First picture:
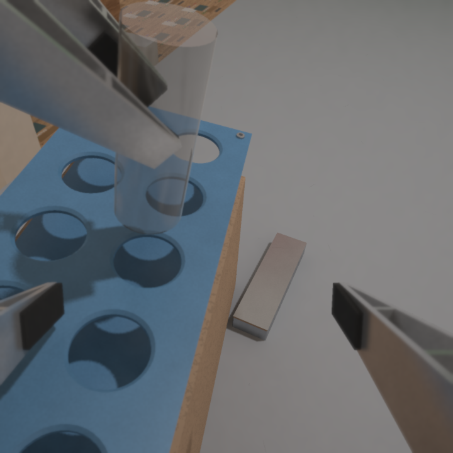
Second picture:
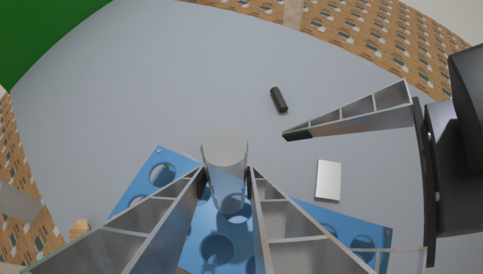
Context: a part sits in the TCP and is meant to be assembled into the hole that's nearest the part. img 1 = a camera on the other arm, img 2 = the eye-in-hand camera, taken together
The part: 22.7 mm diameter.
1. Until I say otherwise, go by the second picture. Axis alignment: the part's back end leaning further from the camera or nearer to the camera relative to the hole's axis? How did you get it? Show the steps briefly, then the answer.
If it were straight, the part would be seen about 22° from end-on
It's seen about 23° from end-on
Its back end leans 23 - 22 = 1° further from the camera, so its tip points nearer to the camera
So: Further
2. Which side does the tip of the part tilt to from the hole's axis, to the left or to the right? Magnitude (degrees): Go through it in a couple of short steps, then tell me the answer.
Tip at [228, 199]
50 mm back along its center line: [225, 161]
If it were straight, that would be at [224, 164]
The difference has a component of 1.6 px to the right
At about 1.94 px/mm, that's 1.6 / 1.94 = 0.8 mm
Its back end leans asin(0.8 / 50) = 1° that way, so its tip points to the left
So: Left, 1°
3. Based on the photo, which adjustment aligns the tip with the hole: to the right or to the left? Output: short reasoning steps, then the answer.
Tip at [228, 199], hole at [237, 208]
Gap along the axis ≈ 18.9 mm
Pushed straight in, it lands at [230, 208]
Its miss has a component of 6.9 px to the left
Scale that way ≈ 1.27 px/mm
Offset = 6.9 / 1.27 = 5.4 mm
So: Right
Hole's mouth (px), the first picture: [148, 257]
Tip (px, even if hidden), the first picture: [148, 210]
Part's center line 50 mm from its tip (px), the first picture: [163, 75]
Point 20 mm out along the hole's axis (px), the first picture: [150, 220]
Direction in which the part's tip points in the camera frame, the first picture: [-0.21, 0.66, 0.72]
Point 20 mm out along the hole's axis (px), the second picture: [236, 198]
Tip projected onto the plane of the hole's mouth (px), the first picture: [145, 246]
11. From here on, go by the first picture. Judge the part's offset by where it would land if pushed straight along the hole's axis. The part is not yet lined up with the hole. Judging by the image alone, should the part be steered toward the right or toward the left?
Toward the right
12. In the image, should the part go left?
No
